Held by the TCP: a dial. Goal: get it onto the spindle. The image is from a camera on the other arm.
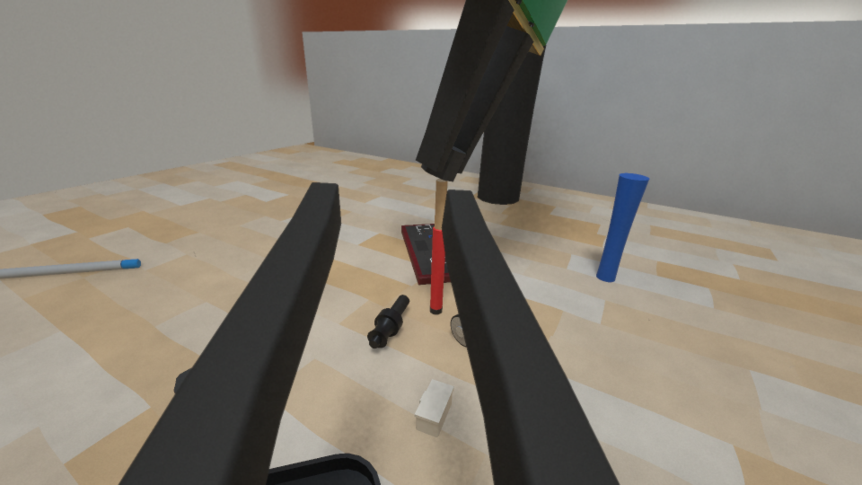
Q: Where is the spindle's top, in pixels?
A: (441, 180)
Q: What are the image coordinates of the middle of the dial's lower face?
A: (437, 174)
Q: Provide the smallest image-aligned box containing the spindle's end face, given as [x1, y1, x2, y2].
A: [436, 178, 447, 181]
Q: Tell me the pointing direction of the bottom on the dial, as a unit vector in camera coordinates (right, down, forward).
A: [-0.39, 0.85, 0.34]
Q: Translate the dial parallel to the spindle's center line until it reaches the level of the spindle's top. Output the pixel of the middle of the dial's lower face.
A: (437, 180)
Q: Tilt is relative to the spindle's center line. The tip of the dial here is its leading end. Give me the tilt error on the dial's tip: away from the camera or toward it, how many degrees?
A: Toward the camera, 5°
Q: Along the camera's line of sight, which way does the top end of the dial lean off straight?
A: Away from the camera
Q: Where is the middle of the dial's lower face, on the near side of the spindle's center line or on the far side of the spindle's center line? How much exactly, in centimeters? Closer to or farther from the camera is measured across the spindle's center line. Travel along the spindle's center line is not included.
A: Unclear from this view: probably between 1.20 cm to the near side and 0.00 cm. I'd look again from closer, or from another side.
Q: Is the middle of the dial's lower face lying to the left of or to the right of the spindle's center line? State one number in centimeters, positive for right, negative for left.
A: -0.37
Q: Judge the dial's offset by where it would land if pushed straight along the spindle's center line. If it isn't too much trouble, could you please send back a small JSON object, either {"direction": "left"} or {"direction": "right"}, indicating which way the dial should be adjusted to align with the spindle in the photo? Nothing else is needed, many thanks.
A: {"direction": "right"}
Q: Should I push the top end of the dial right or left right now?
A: Left
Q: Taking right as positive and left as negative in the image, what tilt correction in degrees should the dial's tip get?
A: 21°
